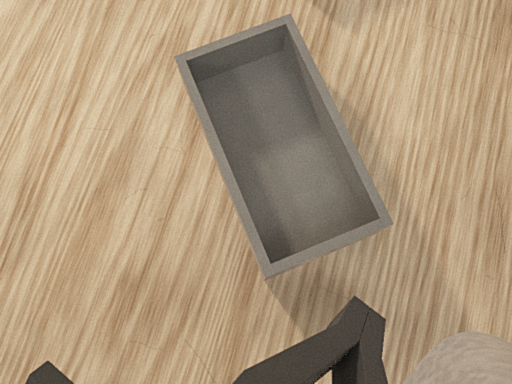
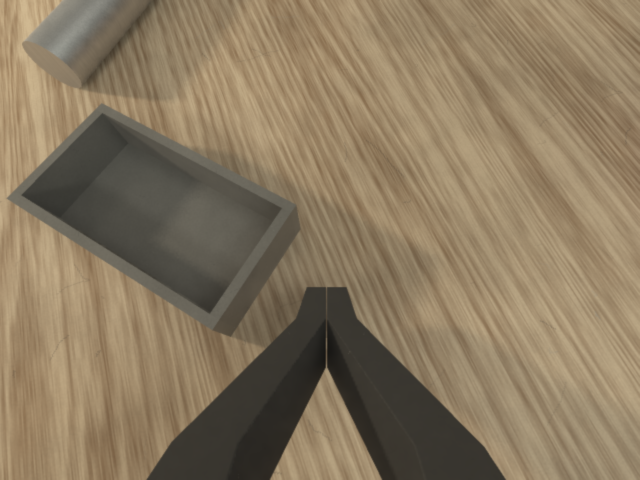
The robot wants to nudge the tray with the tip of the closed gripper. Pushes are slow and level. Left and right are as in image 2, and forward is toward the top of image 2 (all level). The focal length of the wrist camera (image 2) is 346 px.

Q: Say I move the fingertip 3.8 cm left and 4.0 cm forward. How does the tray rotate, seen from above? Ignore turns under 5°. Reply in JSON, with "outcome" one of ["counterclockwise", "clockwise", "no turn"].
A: {"outcome": "counterclockwise"}
